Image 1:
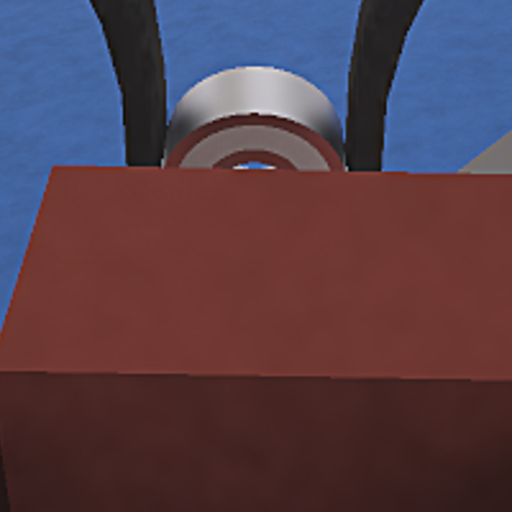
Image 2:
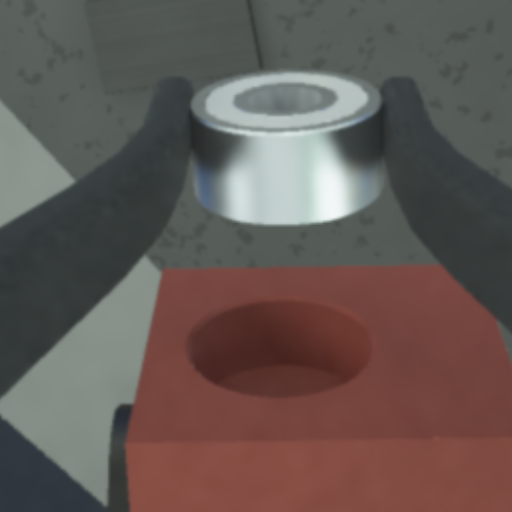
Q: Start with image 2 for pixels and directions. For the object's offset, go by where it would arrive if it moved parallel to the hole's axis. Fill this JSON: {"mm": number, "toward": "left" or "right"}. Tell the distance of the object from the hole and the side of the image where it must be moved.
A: {"mm": 1.5, "toward": "left"}
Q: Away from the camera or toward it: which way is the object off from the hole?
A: toward
